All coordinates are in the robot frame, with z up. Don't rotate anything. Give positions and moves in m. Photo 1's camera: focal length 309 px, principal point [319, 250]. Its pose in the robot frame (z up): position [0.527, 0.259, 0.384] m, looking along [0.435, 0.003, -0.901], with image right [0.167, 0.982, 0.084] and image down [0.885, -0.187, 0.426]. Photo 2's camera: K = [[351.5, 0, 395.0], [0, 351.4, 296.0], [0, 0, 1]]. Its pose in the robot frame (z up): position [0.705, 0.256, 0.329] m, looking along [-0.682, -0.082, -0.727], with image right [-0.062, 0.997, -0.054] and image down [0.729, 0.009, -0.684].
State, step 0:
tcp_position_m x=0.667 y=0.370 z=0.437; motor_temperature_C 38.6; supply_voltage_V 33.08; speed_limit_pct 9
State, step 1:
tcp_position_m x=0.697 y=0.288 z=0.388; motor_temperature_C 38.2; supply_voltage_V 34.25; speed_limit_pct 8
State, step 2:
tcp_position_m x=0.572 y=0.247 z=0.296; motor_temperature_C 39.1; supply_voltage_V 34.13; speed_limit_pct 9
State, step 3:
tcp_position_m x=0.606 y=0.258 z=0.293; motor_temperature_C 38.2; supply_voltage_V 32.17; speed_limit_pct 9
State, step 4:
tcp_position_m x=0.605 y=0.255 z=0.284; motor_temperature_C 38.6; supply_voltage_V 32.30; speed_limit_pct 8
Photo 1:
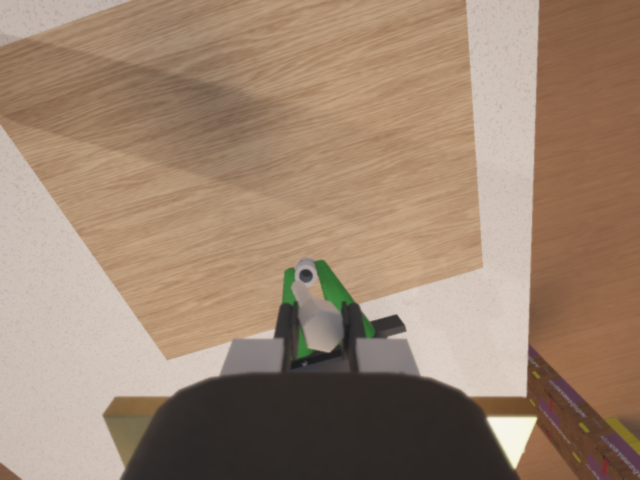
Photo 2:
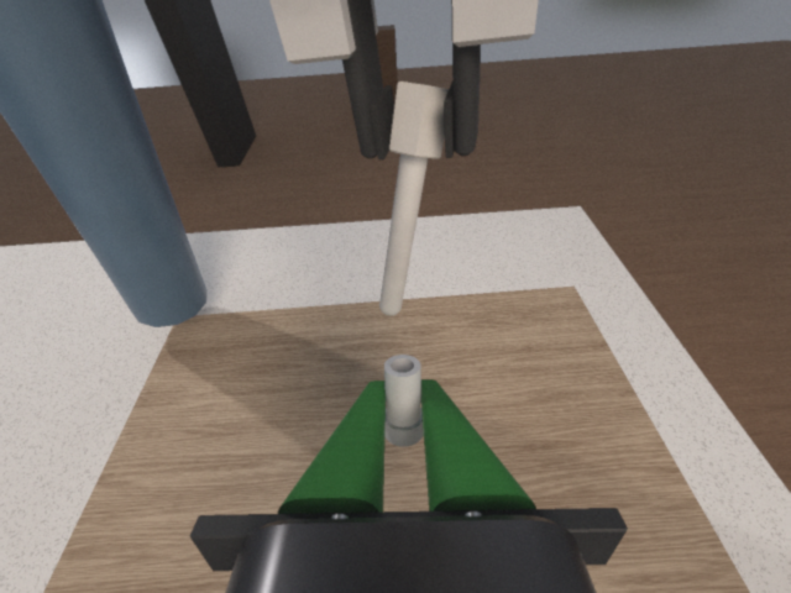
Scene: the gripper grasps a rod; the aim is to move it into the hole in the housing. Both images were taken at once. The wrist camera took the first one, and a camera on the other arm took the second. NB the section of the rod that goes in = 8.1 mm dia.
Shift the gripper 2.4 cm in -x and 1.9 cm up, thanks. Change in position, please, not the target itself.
x=-0.024 y=0.000 z=0.019

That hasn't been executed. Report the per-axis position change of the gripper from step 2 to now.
x=0.033 y=0.008 z=-0.012

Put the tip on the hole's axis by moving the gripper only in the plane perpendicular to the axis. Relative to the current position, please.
x=-0.001 y=0.004 z=0.000
